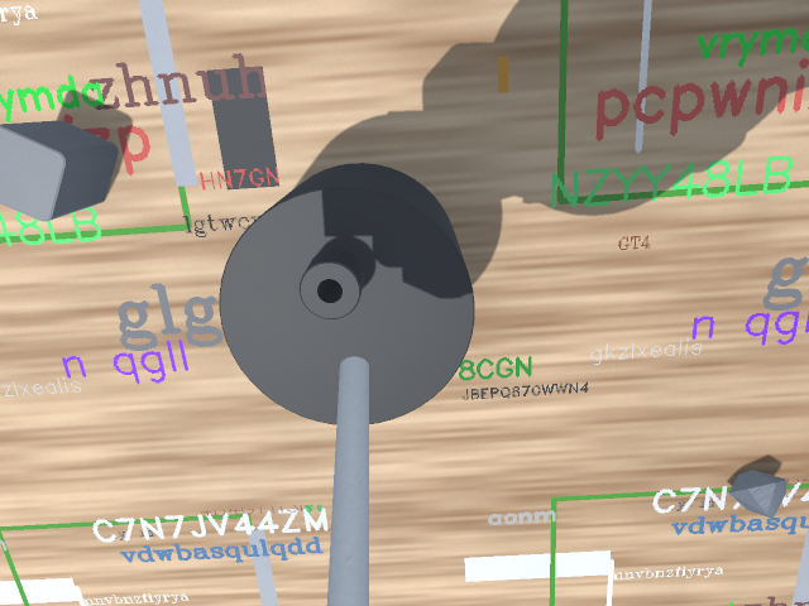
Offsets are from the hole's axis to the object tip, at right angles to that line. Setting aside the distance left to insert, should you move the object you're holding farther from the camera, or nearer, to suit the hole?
Nearer

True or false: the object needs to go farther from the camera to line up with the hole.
False

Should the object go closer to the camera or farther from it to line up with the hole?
Closer

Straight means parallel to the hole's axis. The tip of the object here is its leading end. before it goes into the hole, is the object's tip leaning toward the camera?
yes

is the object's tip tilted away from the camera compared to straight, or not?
no

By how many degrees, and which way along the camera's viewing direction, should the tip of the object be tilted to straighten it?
18° away from the camera

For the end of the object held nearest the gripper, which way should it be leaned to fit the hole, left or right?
left

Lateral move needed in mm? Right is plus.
-9.3 mm
